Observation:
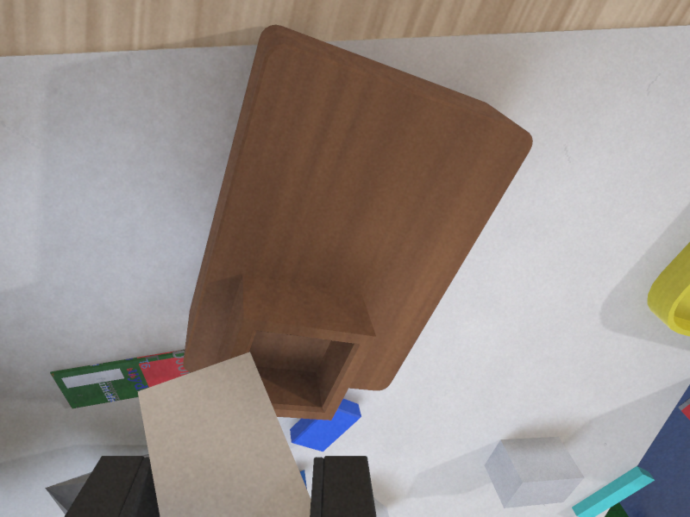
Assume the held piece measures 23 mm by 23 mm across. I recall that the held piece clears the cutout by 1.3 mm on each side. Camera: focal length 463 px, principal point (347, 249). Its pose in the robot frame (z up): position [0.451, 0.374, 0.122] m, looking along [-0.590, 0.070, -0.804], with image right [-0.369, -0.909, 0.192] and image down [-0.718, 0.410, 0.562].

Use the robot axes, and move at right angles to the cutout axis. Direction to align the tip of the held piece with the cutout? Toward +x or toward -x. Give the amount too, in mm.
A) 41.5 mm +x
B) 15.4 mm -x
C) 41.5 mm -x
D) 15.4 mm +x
B
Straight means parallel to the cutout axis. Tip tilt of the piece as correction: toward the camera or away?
As correction, the tip should be tilted 5° away from the camera.
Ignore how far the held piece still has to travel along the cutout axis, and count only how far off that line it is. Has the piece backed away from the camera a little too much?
No
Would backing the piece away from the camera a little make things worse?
No
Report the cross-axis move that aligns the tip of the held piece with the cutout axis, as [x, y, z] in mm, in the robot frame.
[-15.4, -15.4, 0.0]
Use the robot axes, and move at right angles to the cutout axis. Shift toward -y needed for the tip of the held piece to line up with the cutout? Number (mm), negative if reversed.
15.4
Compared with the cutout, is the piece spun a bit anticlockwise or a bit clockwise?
anticlockwise
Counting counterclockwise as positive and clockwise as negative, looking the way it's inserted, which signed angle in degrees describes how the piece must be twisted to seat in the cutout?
-21°
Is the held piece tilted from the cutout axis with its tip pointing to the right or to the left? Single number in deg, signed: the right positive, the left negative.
-16
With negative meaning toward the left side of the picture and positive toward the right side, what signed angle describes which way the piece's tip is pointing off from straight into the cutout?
-16°
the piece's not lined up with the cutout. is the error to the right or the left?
to the left
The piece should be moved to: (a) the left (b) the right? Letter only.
b
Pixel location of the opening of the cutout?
(292, 375)
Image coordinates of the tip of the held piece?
(205, 401)
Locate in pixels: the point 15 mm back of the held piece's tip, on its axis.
(223, 461)
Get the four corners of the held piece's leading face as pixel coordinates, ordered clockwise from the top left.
(137, 391), (250, 351), (258, 409), (162, 447)
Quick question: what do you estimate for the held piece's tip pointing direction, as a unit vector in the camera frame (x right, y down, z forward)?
[-0.45, -0.59, 0.67]
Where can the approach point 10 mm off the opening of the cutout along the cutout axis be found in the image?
(296, 407)
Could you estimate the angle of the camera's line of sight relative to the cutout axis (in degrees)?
50
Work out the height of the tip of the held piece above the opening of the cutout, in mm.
10.7
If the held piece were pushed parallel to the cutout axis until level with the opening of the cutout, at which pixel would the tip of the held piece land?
(207, 364)
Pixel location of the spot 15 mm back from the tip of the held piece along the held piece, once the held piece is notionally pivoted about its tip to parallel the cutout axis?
(200, 463)
